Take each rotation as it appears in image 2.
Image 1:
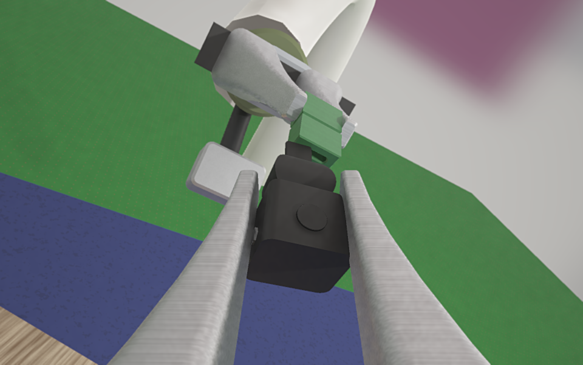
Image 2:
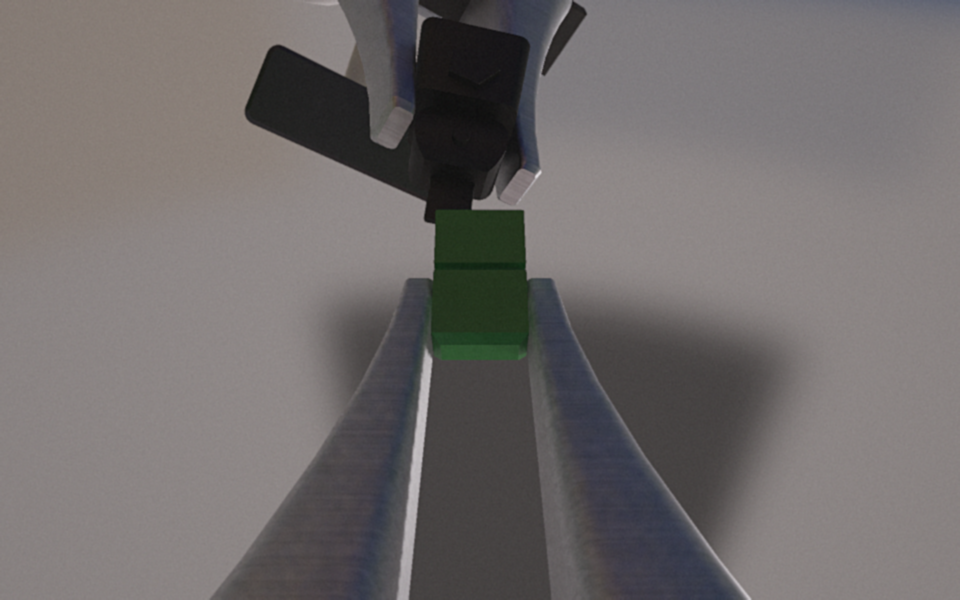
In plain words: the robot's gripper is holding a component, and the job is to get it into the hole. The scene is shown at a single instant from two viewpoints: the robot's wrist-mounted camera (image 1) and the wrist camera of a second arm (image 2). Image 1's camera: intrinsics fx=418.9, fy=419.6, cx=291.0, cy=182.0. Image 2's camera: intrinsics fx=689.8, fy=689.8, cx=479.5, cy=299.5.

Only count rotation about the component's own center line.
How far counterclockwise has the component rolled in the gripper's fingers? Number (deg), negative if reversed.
+20

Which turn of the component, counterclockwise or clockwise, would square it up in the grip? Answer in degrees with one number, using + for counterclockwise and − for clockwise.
-20

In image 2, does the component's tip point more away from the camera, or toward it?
toward
